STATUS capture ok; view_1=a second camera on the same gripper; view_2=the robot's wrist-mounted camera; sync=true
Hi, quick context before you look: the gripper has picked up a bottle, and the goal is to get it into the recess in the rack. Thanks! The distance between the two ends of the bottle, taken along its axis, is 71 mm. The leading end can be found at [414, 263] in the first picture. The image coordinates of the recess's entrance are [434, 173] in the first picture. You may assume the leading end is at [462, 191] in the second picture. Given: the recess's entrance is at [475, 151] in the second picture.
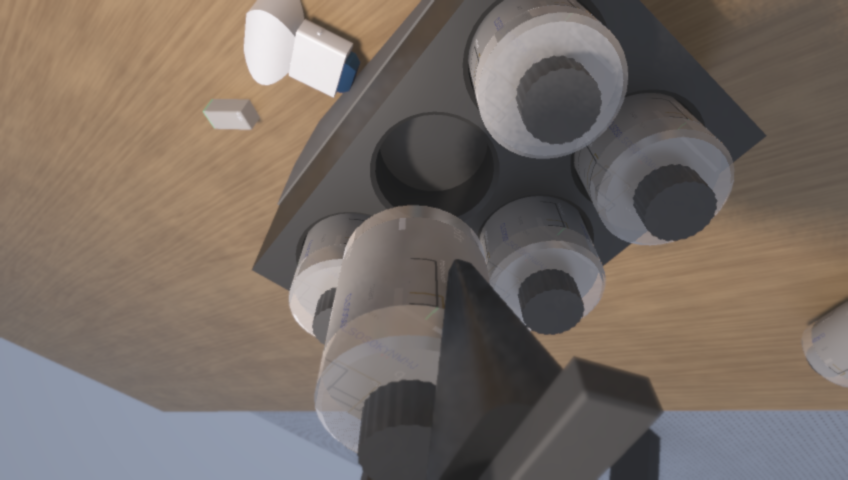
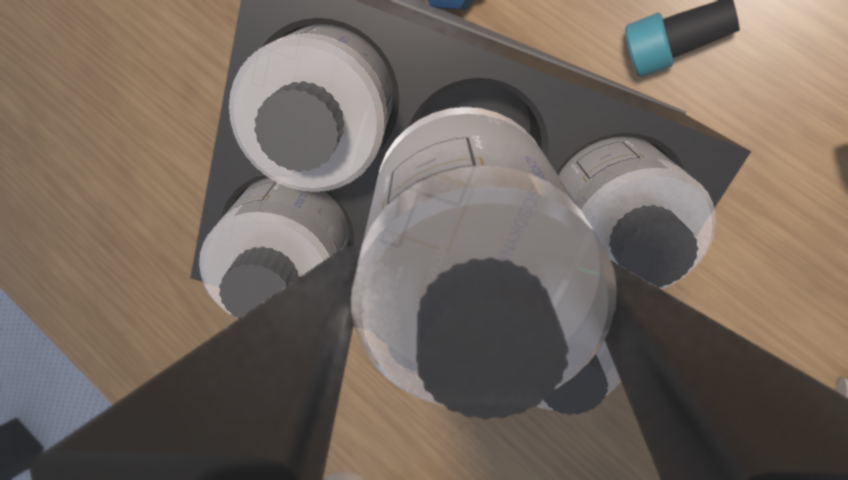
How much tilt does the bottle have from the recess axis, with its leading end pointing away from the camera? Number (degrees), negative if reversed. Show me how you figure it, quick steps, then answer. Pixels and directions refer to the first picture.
Leading end at [414, 263]
50 mm back along its center line: [411, 382]
If it were straight, that would be at [411, 384]
The difference has a component of 1.9 px towards the camera
At about 2.7 px/mm, that's 1.9 / 2.7 = 0.7 mm
Its tail end leans asin(0.7 / 50) = 1° that way, so its leading end points away from the camera
Final answer: 1
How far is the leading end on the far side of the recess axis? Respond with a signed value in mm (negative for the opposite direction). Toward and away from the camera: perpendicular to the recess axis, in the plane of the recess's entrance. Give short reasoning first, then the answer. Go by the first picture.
The first picture: leading end at [414, 263], recess at [434, 173]
The second picture: leading end at [462, 191], recess at [475, 151]
Let g be the gap along the axis, d the offset away from the first picture's camera, and s the offset to the right in the first picture
s ≈ -7.3 mm
In the first picture it looks 28.6 mm out along the axis: 0.46 g + 0.88 d + 0.03 s = 28.6
In the second picture it looks -5.9 mm across the axis (right is positive): -1.0 d + 0.08 s = -5.9
Solving: g = 52.5 mm, d = 5.3 mm
Final answer: 5.3
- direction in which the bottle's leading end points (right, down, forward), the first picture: [0.00, -0.56, 0.83]
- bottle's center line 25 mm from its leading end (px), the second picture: [469, 231]
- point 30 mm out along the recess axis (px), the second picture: [482, 181]
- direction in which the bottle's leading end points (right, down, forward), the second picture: [0.00, -0.44, 0.90]
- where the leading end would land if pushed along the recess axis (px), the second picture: [455, 137]
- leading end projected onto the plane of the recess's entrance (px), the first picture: [416, 185]
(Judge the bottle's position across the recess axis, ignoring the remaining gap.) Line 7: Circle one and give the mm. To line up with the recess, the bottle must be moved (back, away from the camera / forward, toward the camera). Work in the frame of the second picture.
Back, away from the camera, 6.6 mm
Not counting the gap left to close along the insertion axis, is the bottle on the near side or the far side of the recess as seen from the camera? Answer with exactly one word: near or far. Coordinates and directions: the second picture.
near
